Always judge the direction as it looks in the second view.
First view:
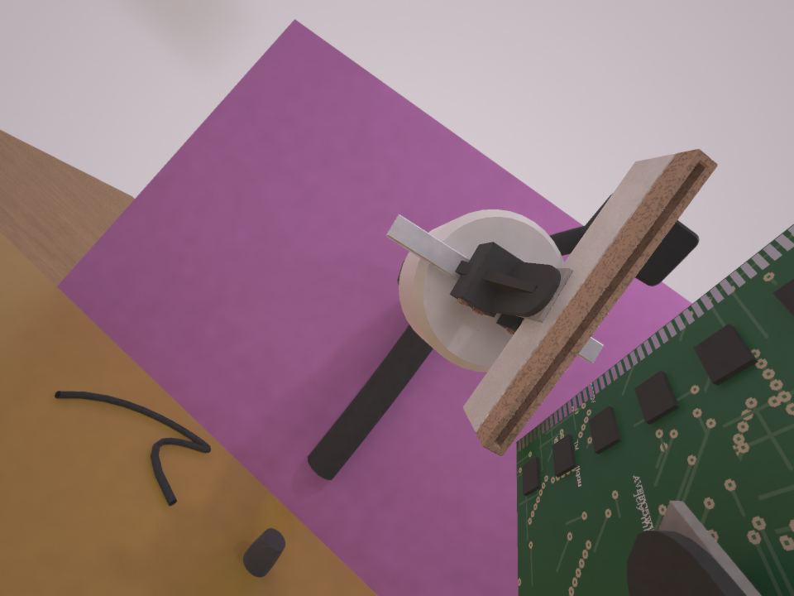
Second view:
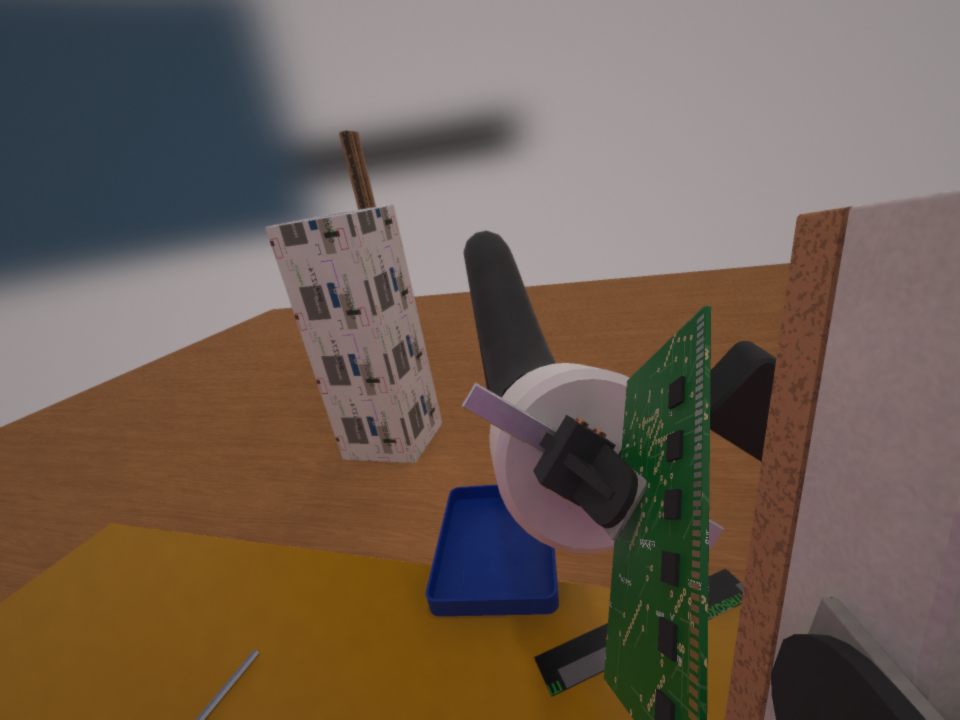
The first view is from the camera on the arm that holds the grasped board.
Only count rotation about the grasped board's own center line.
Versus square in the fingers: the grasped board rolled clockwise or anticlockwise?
Anticlockwise

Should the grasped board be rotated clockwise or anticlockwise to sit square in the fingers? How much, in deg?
17° clockwise
